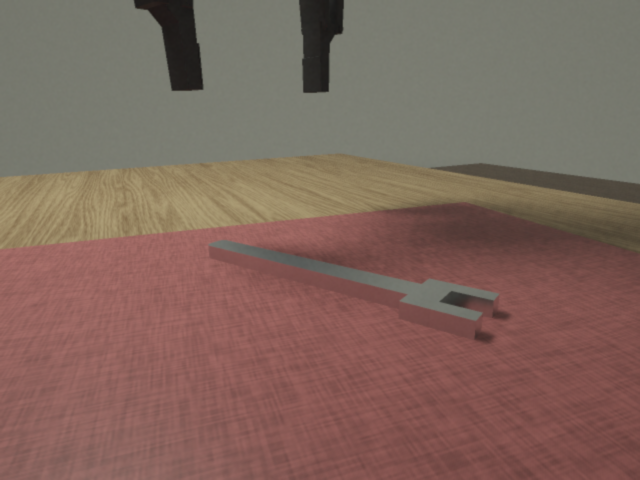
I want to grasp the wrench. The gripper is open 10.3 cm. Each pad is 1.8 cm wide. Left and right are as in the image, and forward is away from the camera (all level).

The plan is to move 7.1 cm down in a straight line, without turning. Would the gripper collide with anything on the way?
No.
